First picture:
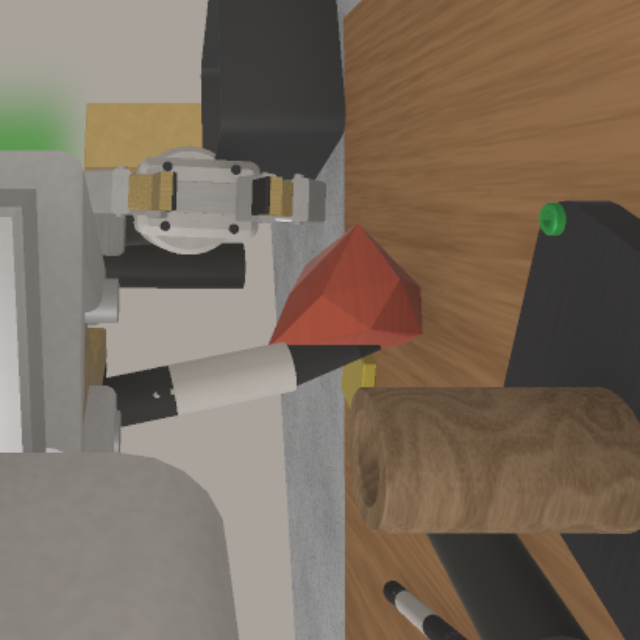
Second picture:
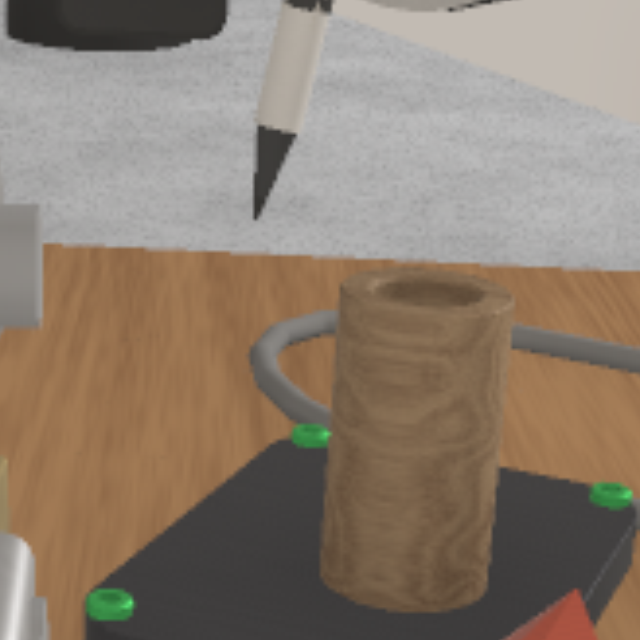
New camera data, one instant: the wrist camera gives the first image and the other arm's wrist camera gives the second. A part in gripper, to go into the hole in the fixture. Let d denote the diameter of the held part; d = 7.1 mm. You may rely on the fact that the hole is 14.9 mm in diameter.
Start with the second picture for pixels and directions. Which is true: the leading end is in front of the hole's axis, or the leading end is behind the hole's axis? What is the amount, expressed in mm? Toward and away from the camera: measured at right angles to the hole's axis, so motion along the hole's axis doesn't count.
19.0 mm behind
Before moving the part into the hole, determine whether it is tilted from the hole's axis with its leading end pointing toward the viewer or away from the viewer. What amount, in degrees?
6 degrees toward
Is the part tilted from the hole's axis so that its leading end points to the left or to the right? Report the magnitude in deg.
10 degrees left
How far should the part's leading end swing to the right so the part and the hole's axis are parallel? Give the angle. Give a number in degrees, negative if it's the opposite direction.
10
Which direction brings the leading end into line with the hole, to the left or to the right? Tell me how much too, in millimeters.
25.2 mm right
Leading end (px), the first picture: [380, 347]
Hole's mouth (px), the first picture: [365, 457]
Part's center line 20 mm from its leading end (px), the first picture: [249, 374]
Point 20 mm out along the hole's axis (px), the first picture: [252, 457]
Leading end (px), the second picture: [255, 219]
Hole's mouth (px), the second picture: [427, 290]
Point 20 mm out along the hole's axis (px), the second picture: [439, 147]
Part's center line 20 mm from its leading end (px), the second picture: [287, 86]
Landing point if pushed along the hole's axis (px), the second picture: [253, 243]
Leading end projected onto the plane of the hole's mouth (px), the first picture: [404, 347]
